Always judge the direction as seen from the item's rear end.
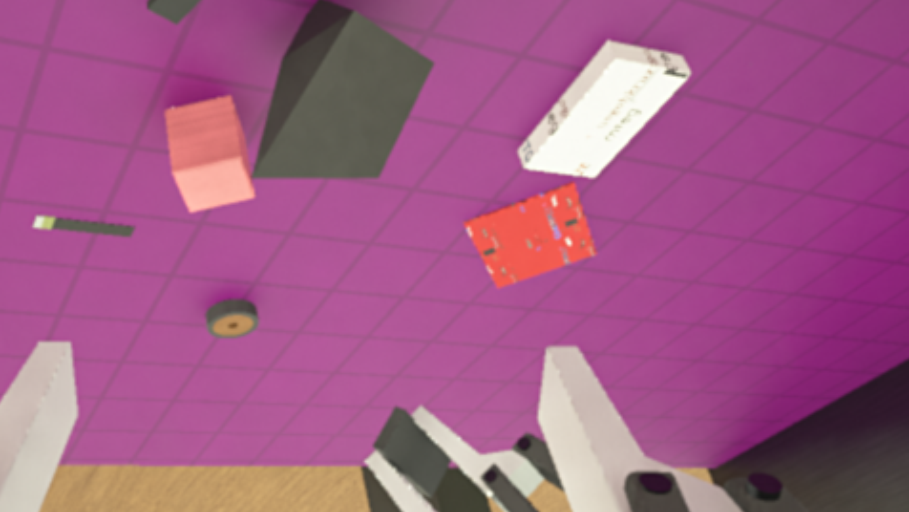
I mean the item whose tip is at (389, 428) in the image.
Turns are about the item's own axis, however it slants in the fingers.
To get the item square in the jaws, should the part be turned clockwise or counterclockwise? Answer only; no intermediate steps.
Counterclockwise
